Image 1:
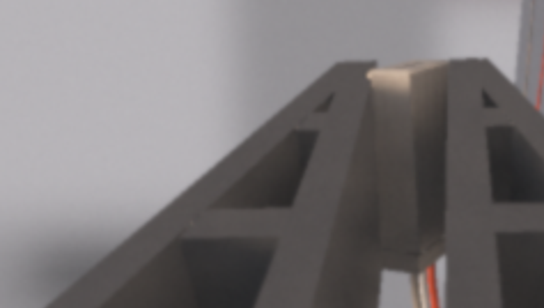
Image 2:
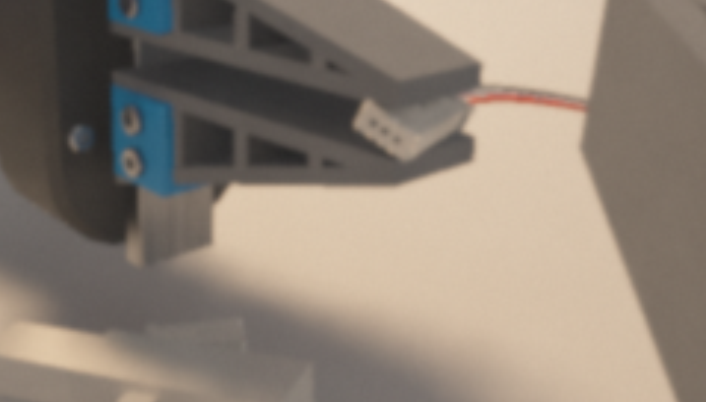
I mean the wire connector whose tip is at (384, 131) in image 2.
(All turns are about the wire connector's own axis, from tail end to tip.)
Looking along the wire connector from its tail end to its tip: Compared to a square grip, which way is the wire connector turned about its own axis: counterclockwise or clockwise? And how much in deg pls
counterclockwise, 25 deg
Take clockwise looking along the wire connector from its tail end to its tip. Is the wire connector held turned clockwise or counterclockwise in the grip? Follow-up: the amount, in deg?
counterclockwise, 25 deg
